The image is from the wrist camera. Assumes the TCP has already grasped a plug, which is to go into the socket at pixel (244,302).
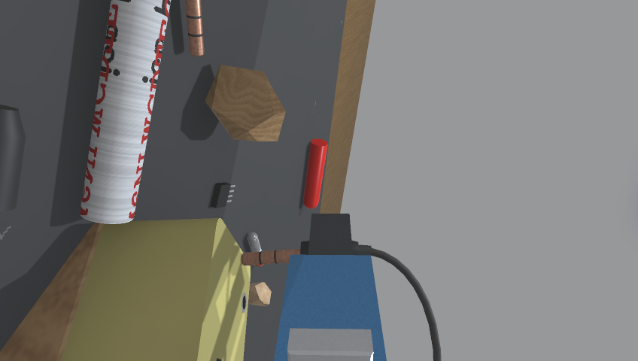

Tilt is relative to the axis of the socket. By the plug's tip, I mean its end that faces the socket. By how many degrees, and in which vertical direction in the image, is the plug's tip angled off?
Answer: 2° down
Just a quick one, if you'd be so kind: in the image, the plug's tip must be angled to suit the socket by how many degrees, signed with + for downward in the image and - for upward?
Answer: -2°
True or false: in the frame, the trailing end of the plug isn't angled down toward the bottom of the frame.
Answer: True
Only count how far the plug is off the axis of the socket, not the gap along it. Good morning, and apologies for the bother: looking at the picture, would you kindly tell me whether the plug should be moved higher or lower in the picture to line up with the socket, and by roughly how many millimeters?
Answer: Lower, by 21 mm
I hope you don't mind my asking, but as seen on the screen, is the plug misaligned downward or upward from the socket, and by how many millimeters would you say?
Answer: Upward, 21 mm
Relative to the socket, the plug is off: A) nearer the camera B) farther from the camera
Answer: A
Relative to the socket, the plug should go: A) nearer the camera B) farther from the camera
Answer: B
